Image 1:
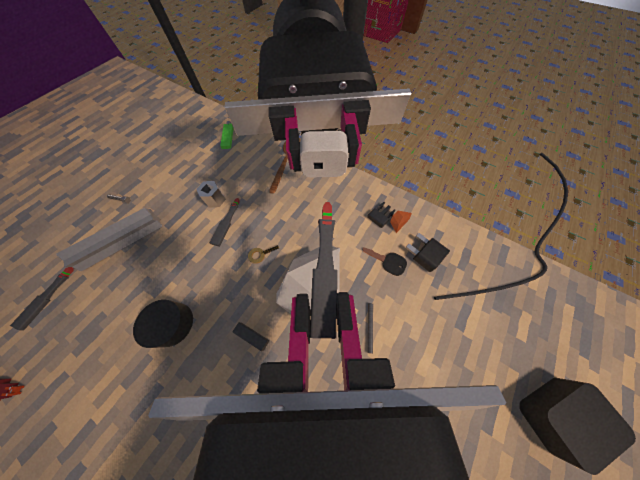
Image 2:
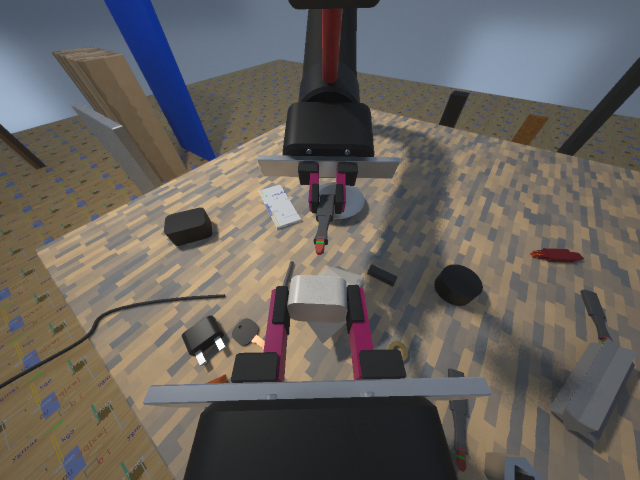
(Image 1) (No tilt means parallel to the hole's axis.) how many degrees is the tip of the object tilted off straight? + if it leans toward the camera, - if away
+9°

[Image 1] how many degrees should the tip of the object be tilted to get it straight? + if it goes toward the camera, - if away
-9°

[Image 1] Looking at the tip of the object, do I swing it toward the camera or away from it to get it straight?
Away

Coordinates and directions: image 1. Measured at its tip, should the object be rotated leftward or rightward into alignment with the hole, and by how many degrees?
Leftward, 3°

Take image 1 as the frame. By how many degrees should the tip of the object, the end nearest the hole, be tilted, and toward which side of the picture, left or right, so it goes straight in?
3° to the left

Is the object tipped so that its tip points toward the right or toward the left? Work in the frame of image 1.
Its tip points toward the right.

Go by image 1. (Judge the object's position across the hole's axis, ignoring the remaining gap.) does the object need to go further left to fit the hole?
yes

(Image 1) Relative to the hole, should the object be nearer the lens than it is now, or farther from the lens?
Nearer

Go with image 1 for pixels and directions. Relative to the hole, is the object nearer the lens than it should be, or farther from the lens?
Farther

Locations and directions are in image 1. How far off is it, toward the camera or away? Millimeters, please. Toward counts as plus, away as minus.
-3.6 mm
